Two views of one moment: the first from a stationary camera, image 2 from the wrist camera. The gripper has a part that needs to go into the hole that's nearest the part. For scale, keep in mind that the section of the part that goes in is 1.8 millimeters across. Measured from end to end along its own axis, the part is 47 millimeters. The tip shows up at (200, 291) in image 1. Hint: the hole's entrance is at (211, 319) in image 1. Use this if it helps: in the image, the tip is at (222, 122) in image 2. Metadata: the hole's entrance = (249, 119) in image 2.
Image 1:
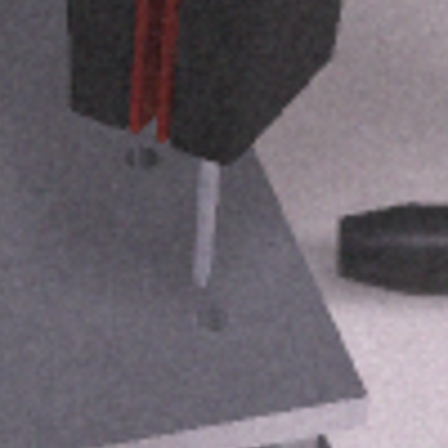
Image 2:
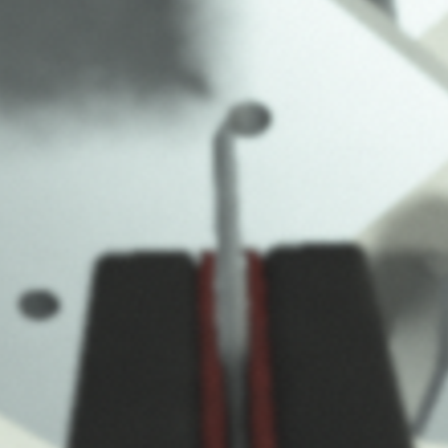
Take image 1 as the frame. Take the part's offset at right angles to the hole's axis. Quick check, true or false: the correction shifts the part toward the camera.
True
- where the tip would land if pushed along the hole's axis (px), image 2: (221, 107)
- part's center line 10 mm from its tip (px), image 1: (206, 208)
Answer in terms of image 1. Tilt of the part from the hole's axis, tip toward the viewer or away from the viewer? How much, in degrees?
toward, 6°
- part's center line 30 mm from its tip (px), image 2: (235, 382)
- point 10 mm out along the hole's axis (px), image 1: (214, 243)
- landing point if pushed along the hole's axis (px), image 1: (199, 305)
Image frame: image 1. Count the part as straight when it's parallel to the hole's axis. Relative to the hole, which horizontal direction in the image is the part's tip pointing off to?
Left
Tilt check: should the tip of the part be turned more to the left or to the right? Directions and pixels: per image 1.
right
